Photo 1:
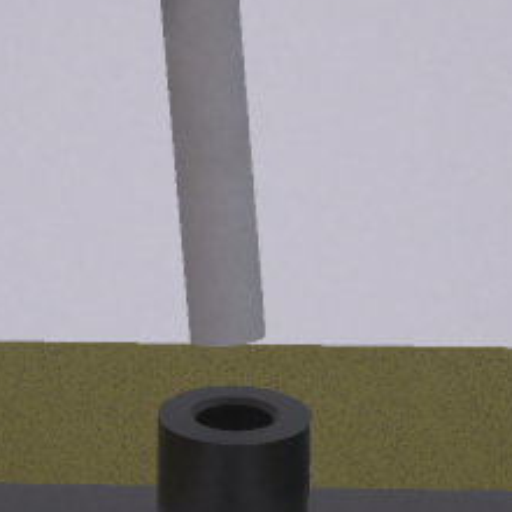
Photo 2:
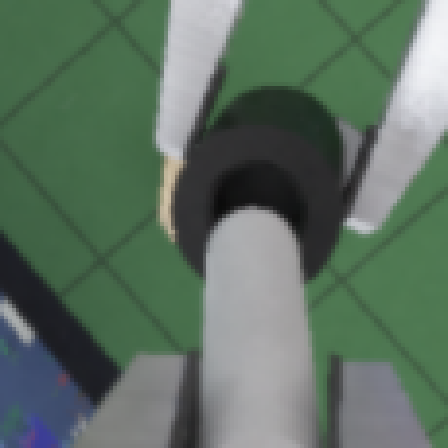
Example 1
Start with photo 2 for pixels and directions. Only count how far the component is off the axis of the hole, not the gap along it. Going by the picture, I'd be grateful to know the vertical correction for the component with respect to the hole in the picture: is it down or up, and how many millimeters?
Up, 3 mm
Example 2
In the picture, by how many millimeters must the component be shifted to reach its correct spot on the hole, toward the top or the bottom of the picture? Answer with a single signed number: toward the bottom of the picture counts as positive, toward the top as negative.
-3 mm
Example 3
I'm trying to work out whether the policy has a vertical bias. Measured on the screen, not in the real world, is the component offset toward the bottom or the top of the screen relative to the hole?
Bottom
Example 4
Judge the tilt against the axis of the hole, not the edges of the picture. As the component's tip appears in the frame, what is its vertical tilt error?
Tip tilted up
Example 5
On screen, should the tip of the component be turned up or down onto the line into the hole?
down
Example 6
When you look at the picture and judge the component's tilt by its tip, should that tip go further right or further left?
The tip should go further right.
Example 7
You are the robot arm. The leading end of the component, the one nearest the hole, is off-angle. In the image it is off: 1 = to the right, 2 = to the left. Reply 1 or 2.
2
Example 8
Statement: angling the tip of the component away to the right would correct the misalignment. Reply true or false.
true
